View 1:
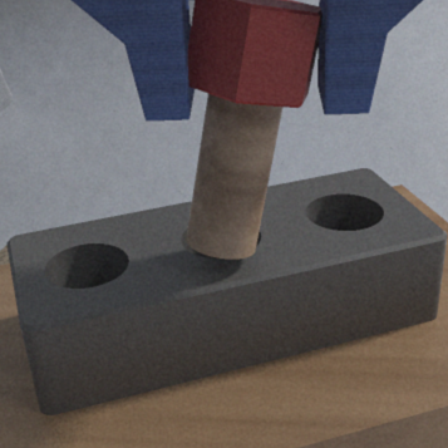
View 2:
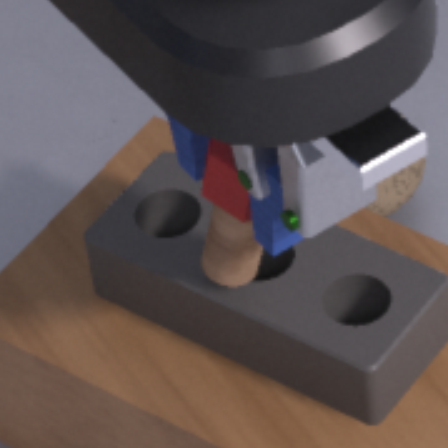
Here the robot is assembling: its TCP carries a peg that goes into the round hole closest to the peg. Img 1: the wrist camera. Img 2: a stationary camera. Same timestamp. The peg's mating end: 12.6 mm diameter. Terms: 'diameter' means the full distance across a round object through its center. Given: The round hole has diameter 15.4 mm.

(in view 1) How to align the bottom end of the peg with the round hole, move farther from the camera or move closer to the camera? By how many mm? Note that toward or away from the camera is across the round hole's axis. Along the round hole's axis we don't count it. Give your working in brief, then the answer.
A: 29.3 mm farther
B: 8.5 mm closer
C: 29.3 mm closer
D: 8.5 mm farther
View 1: tip at (220,243), round hole at (221,237)
View 2: tip at (229,263), round hole at (260,255)
Let g be the gap along the axis, d the offset away from view 1's camera, and s the offset to the right in view 1
s ≈ -0.1 mm
In view 1 it looks -1.2 mm out along the axis: 0.86 g + 0.51 d = -1.2
In view 2 it looks -7.1 mm across the axis (right is positive): 0.83 d + 0.55 s = -7.1
Solving: g = 3.6 mm, d = -8.5 mm
So: D
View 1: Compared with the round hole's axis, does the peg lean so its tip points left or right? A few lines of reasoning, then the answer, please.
Tip at (220,243)
30 mm back along its center line: (249,76)
If it were straight, that would be at (211,80)
The difference has a component of 38.9 px right
At about 6.25 px/mm, that's 38.9 / 6.25 = 6.2 mm
Its upper end leans asin(6.2 / 30) = 12° that way, so its tip points left
So: Left
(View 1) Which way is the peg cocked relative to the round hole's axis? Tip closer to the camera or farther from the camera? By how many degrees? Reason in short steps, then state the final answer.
If it were straight, the peg would be seen about 59° from end-on
It's seen about 67° from end-on
Its upper end leans 67 - 59 = 8° farther from the camera, so its tip points closer to the camera
So: 8° closer
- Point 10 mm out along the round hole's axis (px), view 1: (218,190)
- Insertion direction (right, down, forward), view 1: [0.05, 0.84, 0.53]
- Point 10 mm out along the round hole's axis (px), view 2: (257,225)
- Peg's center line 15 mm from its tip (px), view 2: (239,221)
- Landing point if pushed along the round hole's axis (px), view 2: (231,274)
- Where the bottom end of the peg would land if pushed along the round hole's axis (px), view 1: (221,260)
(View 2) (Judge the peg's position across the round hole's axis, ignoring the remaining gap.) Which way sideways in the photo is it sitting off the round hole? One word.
left
